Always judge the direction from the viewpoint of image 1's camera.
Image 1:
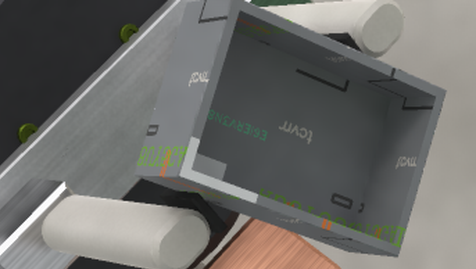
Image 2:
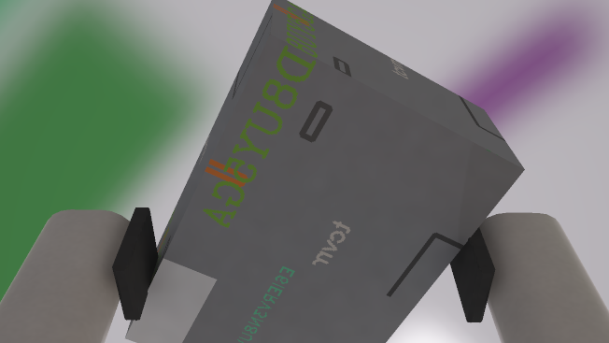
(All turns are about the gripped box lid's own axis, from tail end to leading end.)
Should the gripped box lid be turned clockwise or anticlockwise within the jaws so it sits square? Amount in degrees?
27° clockwise

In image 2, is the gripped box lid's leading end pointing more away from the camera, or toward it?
Away
